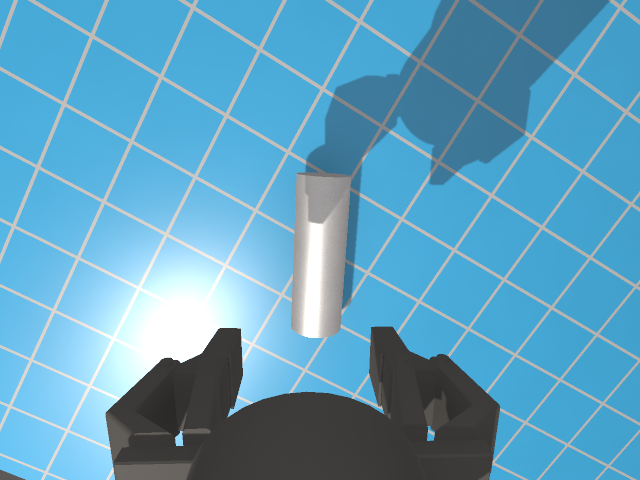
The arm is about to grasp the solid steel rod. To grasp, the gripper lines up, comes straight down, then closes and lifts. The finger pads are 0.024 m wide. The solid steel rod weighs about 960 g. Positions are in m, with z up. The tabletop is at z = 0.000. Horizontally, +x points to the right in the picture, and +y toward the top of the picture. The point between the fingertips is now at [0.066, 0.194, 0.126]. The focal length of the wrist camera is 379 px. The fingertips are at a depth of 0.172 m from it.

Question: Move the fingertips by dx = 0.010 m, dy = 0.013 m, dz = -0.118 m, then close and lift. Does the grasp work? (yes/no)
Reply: yes

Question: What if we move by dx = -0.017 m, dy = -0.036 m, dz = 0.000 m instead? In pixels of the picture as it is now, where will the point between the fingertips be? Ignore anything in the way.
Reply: [271, 420]

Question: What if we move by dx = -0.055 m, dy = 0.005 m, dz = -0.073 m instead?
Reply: [218, 284]

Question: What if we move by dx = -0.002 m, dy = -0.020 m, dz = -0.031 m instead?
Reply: [302, 353]

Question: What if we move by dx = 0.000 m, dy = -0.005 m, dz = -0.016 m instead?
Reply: [306, 344]
